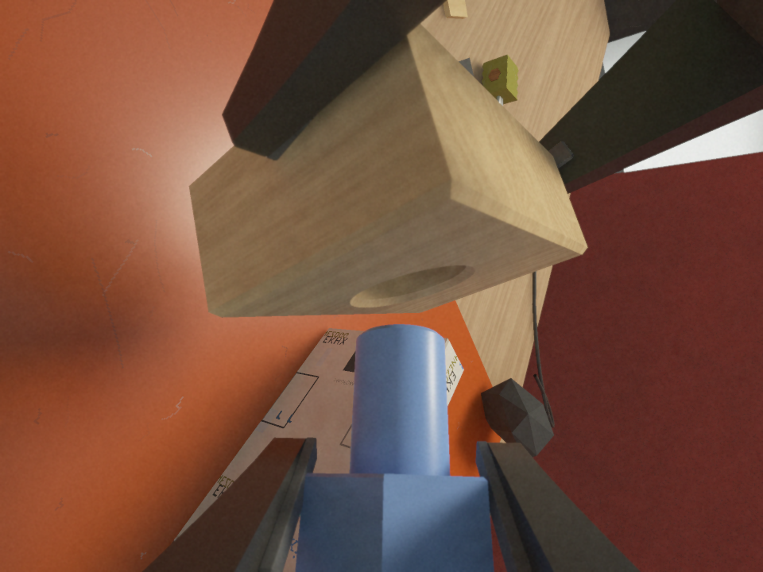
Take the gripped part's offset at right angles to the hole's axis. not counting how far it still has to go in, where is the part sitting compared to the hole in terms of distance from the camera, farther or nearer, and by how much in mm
farther, 3.0 mm
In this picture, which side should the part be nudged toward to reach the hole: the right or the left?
It should be nudged toward the right.
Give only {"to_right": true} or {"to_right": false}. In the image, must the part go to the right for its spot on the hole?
{"to_right": true}
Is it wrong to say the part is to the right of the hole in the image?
Yes
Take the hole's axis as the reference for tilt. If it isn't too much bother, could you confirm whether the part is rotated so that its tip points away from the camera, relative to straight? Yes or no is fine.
Yes
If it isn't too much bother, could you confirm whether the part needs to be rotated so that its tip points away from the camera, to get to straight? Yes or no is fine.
No
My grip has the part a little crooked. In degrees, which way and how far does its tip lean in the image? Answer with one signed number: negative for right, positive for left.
-13.8°
